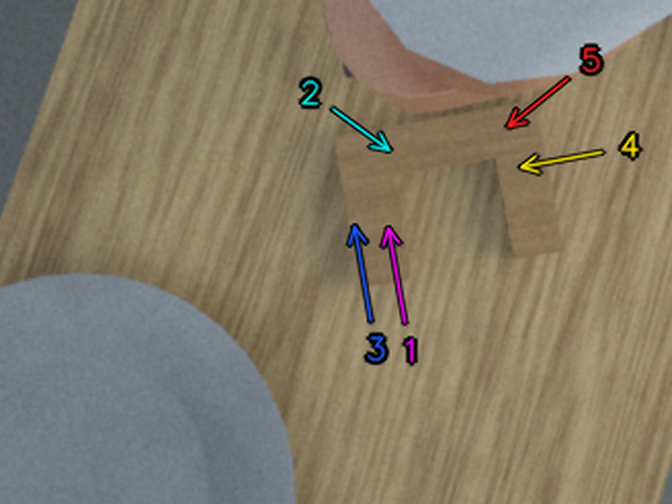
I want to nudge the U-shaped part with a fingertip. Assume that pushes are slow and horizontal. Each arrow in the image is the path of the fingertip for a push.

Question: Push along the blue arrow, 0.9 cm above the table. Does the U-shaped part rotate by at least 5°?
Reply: Yes
